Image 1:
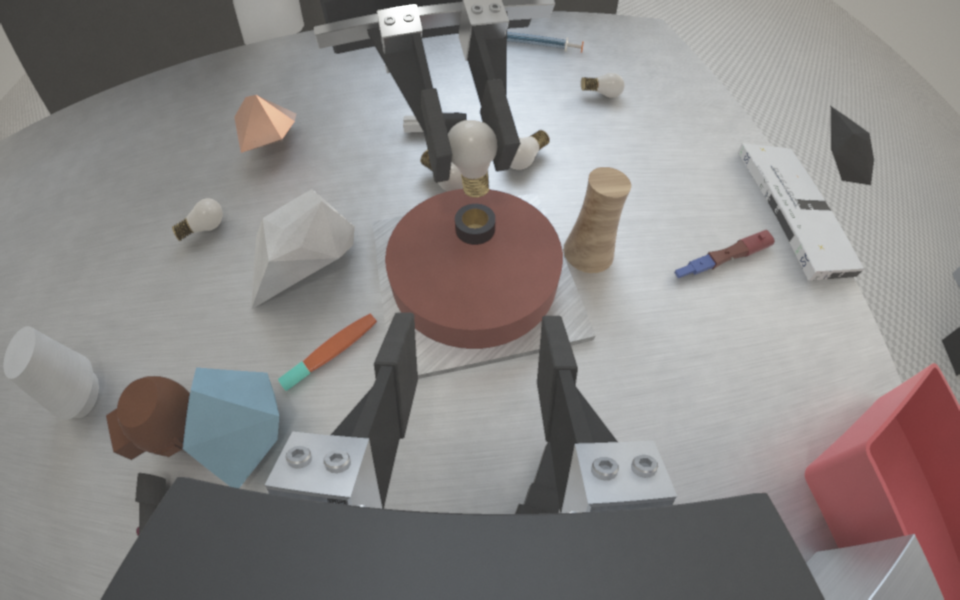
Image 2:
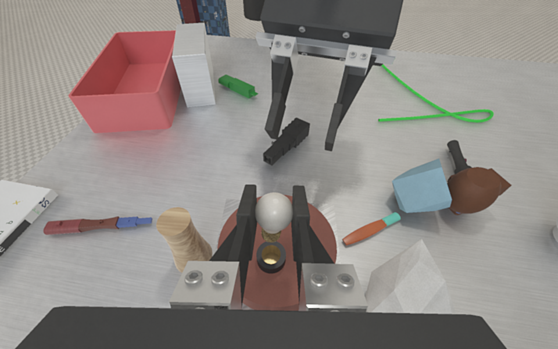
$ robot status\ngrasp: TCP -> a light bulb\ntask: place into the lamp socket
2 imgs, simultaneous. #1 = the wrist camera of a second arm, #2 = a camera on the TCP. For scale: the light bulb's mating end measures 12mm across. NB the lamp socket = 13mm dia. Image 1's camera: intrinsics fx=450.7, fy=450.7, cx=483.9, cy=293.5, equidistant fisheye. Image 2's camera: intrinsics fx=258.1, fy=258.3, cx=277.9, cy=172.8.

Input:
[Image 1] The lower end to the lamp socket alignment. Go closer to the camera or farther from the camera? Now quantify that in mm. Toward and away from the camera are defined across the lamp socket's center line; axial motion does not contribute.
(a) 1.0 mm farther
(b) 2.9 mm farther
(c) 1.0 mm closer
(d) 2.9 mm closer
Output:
b
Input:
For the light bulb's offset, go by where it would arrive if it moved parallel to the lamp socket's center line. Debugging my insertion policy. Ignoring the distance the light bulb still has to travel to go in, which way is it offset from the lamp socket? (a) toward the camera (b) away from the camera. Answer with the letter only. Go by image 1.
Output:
a
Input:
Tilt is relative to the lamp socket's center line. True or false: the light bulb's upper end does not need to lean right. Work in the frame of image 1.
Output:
false
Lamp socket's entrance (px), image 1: [475, 218]
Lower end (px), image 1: [476, 188]
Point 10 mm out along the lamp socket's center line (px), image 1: [474, 203]
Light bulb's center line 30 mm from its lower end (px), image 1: [470, 136]
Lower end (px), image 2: [270, 233]
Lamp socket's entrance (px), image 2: [271, 254]
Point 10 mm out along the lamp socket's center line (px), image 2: [271, 247]
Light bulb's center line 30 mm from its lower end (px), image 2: [274, 207]
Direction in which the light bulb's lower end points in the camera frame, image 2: [-0.09, 0.65, 0.76]
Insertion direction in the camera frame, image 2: [-0.01, 0.65, 0.76]
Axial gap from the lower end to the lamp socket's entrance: 22.9 mm
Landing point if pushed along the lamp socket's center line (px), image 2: [271, 249]
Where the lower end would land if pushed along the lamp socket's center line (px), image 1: [476, 222]
